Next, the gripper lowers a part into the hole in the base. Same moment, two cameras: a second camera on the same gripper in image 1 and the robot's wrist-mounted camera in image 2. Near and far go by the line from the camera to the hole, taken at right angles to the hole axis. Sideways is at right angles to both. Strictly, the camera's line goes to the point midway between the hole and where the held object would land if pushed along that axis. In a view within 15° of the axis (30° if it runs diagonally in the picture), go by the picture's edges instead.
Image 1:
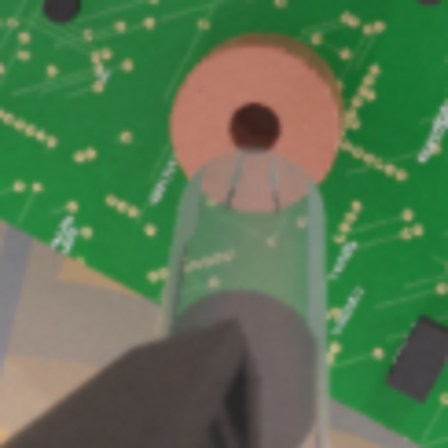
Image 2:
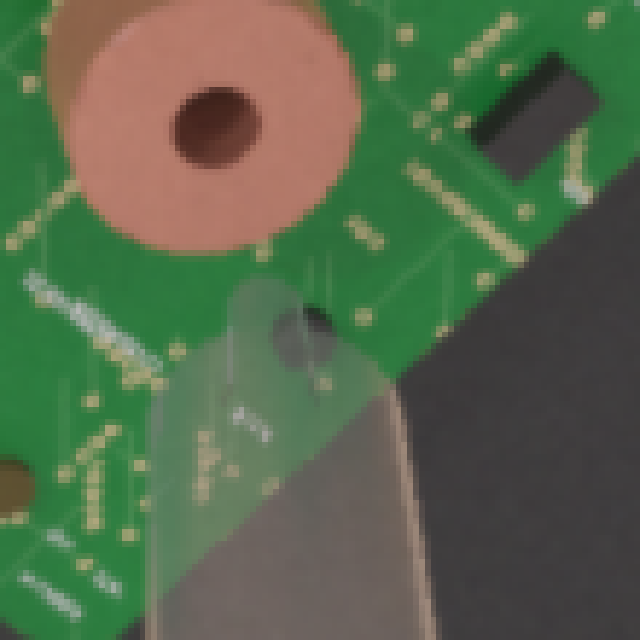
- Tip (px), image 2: [265, 306]
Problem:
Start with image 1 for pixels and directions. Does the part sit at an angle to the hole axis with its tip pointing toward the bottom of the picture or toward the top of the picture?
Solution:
Up
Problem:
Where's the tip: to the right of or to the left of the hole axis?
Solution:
Right
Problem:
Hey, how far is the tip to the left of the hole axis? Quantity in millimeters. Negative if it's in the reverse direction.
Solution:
-2.0
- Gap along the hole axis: 19.2 mm
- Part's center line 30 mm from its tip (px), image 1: [245, 296]
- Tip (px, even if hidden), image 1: [255, 168]
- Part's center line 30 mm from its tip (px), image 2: [290, 636]
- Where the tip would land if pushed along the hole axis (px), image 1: [271, 133]
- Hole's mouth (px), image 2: [216, 128]
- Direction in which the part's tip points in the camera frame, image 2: [0.01, -0.45, 0.89]
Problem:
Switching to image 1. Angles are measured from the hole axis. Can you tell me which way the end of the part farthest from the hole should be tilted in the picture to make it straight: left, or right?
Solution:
Left
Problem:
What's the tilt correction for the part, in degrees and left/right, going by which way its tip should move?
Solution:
3.9° right
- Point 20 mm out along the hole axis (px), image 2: [286, 287]
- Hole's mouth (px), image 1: [254, 128]
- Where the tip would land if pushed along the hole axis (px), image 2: [200, 153]
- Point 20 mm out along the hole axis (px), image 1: [235, 164]
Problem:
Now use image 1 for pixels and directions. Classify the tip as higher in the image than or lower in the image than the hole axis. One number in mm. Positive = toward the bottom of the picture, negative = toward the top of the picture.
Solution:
0.5
